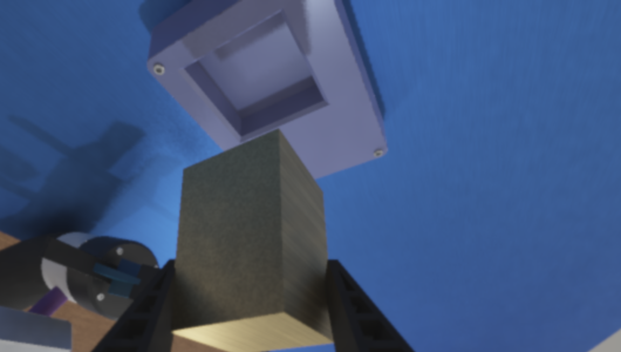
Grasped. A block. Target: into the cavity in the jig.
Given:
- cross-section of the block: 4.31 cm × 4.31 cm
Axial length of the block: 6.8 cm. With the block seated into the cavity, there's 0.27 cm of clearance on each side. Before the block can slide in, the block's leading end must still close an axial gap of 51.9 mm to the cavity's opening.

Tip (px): [256, 180]
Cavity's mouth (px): [257, 88]
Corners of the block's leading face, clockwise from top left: [183, 168], [278, 127], [323, 191], [240, 218]
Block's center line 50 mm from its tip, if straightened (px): [256, 291]
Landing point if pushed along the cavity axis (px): [256, 89]
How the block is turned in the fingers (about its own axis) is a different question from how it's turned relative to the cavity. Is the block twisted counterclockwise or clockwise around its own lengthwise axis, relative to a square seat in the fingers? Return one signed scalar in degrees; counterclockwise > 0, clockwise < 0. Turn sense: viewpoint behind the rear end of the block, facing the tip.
30.4
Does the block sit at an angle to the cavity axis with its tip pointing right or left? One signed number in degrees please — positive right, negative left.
0.1
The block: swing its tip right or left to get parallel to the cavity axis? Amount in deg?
Left, 0.1 degrees
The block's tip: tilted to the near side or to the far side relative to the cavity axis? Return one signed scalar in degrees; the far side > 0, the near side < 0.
0.0
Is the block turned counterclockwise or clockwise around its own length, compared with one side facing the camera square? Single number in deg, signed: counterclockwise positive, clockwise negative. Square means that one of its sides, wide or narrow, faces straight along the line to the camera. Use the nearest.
29.9
